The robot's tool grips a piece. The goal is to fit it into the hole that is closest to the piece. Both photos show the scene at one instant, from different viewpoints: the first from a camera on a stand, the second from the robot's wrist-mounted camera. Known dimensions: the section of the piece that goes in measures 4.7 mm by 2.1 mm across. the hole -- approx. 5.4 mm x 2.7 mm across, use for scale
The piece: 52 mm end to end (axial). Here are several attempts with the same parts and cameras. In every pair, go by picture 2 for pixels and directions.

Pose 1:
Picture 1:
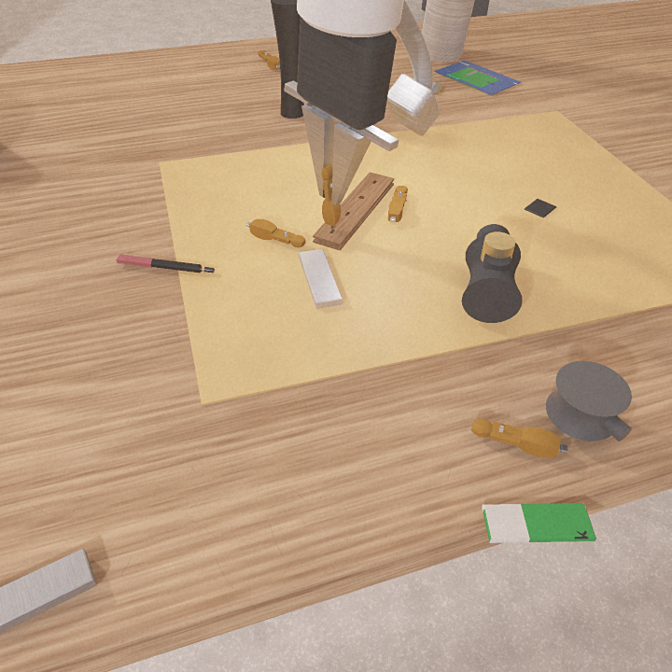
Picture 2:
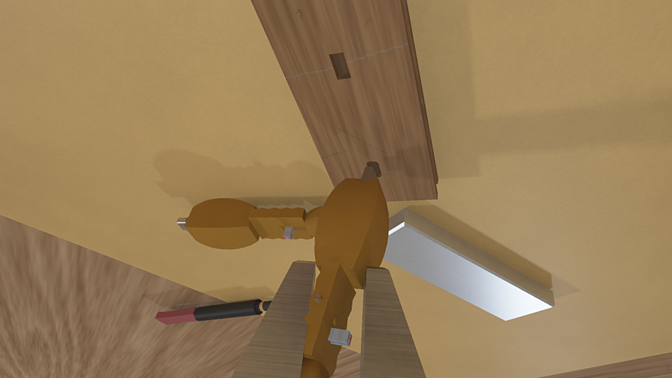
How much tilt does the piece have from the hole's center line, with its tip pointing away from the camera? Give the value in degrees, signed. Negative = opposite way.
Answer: -1.8
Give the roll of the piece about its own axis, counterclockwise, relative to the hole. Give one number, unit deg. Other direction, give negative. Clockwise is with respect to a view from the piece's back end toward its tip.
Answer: 1.1
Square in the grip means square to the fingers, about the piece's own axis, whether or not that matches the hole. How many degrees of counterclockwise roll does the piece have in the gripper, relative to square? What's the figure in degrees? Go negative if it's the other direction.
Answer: 19.8
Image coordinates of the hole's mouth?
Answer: [374, 169]
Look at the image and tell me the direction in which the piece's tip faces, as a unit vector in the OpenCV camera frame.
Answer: [0.27, -0.76, 0.59]

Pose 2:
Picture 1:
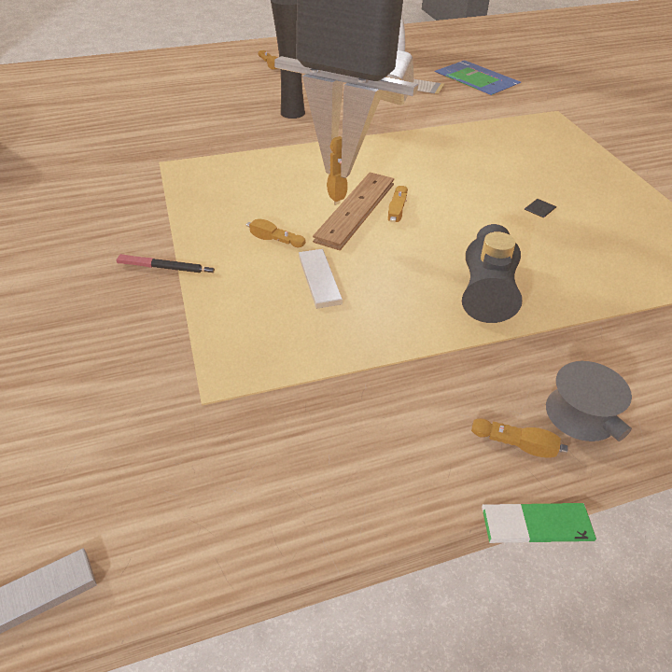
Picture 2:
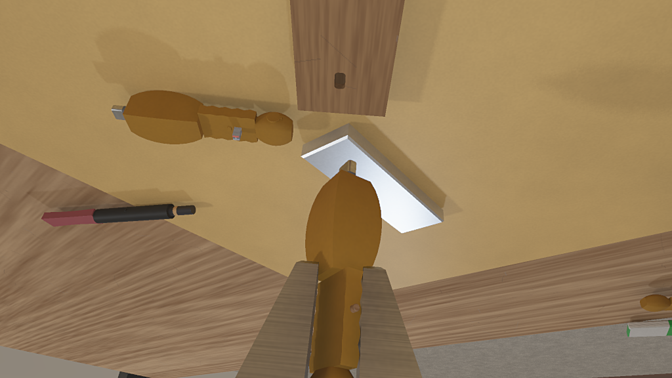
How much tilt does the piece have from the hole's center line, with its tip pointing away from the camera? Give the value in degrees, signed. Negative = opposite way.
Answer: 0.1
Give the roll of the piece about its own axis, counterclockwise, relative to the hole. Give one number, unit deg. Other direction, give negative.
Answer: -29.7
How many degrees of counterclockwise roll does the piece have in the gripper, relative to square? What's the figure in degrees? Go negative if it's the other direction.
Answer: -29.7
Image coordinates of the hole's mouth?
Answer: [339, 80]
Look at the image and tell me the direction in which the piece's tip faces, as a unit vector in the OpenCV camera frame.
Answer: [0.08, -0.83, 0.55]

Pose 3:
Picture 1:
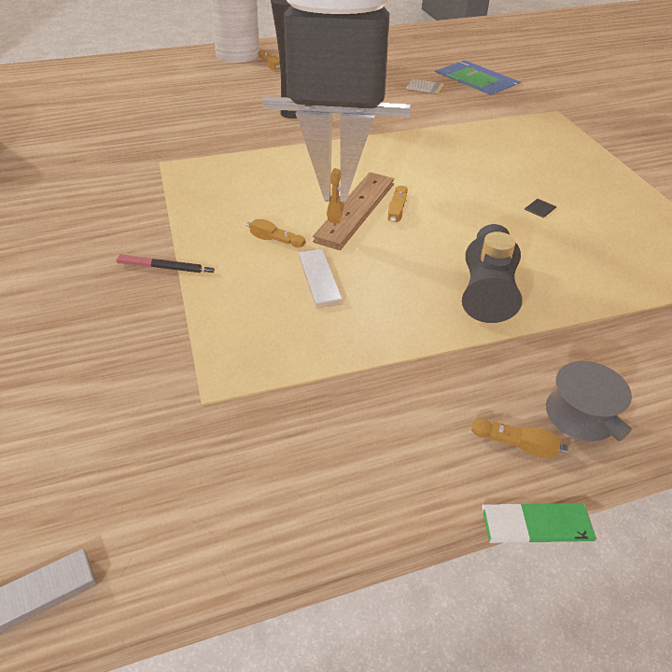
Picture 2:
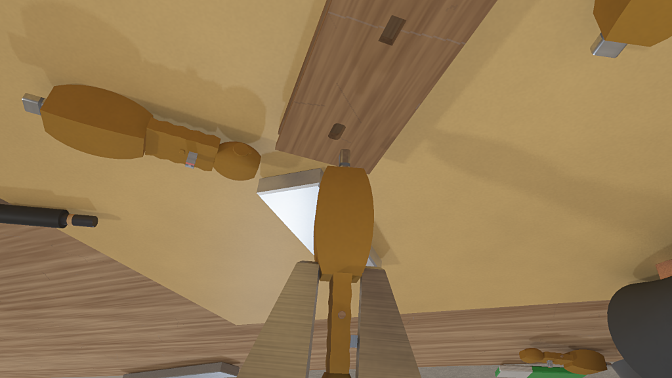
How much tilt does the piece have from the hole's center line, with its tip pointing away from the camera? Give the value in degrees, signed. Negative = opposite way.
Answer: -11.9
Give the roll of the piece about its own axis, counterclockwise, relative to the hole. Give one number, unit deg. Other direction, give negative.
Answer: 14.0
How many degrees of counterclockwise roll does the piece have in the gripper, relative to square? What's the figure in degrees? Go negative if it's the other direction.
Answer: -4.5
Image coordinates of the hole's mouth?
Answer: [336, 131]
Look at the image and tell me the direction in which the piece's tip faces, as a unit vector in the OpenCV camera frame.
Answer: [0.04, -0.92, 0.38]
